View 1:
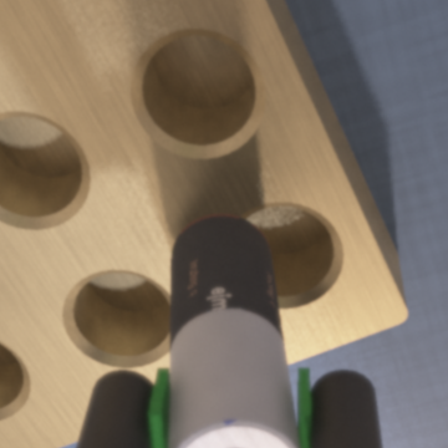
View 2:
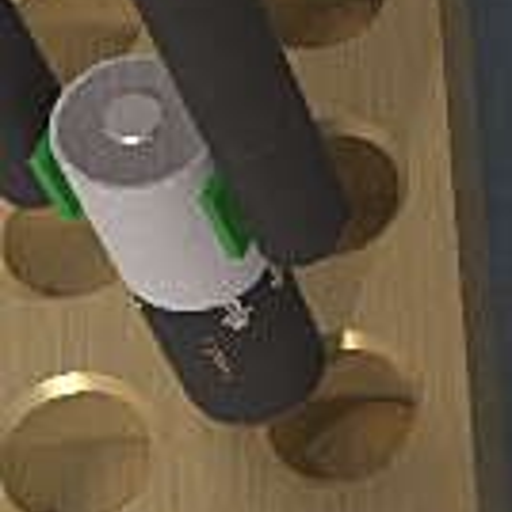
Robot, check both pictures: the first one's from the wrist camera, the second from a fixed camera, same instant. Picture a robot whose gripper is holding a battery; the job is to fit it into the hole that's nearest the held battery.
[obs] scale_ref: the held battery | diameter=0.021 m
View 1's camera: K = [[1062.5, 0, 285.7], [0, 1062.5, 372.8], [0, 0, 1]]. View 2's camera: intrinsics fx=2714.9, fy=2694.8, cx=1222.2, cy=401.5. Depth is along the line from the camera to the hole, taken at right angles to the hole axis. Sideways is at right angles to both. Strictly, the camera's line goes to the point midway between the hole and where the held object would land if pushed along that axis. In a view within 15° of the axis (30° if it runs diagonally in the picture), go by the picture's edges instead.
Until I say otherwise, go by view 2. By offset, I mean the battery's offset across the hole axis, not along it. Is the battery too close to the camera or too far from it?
Too far
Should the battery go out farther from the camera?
No
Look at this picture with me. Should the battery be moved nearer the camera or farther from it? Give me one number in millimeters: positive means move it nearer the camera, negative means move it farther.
+11.3 mm
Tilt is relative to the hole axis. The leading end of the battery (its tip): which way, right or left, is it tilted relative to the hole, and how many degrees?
Left, 4°
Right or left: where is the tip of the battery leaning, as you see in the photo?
left
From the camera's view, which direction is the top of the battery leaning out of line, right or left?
Right
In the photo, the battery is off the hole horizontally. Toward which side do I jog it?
The right side
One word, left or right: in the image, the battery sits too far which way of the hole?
left
